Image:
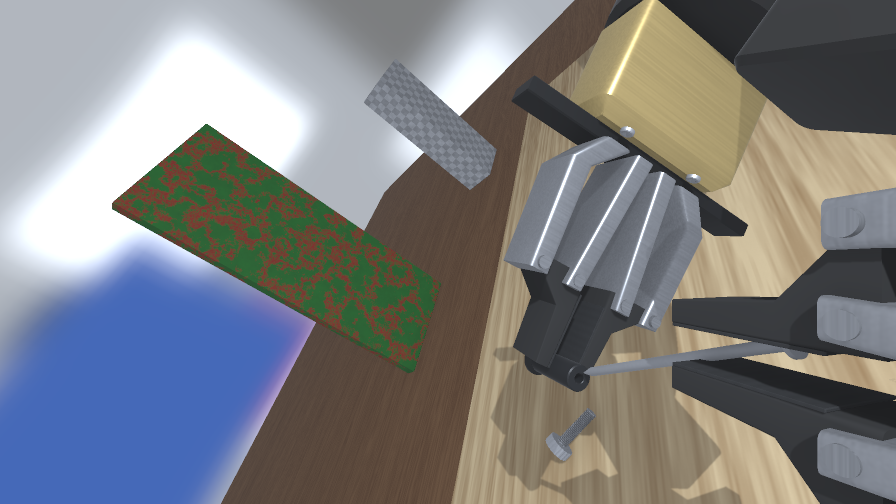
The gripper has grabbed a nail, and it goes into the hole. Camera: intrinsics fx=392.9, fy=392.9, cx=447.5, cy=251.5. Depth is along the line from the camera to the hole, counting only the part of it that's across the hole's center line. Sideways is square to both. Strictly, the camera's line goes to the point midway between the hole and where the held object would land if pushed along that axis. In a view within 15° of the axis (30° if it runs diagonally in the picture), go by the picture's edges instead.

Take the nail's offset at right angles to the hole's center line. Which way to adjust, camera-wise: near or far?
Near.

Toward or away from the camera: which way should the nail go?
Toward the camera

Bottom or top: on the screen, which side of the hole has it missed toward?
top

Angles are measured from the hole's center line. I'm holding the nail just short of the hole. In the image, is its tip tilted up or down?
Down

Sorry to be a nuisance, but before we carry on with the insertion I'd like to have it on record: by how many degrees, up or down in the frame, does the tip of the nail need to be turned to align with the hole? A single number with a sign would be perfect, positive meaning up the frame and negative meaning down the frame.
+19.4°

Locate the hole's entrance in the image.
[579, 378]

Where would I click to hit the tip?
[584, 372]

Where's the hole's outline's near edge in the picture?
[575, 376]

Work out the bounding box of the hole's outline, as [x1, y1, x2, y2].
[574, 373, 583, 383]

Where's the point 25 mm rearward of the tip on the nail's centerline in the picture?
[640, 364]

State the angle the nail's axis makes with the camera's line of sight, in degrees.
37.3

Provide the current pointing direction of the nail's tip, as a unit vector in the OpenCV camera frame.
[-0.32, 0.36, 0.88]

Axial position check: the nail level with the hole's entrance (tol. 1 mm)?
yes

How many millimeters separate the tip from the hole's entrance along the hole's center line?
0 mm

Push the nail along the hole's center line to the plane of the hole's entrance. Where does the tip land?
[583, 372]

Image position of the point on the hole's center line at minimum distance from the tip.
[579, 378]

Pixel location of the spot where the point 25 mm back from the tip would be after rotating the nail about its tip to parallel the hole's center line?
[642, 399]
